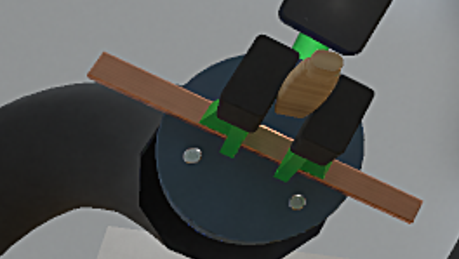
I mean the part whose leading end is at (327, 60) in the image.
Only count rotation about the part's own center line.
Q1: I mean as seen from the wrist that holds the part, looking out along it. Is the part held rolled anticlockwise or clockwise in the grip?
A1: clockwise
